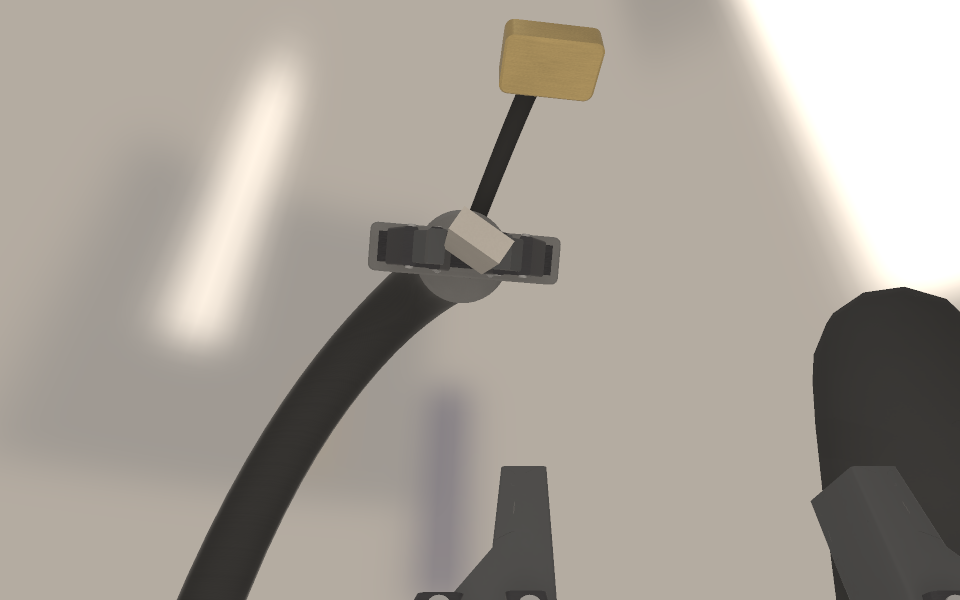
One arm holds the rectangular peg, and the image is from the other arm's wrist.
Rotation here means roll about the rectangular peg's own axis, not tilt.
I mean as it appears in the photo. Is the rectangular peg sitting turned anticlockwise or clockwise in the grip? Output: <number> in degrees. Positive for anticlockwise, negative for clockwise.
-30.2
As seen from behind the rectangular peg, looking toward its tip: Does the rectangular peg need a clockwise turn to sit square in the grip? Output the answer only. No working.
Yes
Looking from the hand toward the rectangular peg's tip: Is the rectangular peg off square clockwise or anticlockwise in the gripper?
Anticlockwise
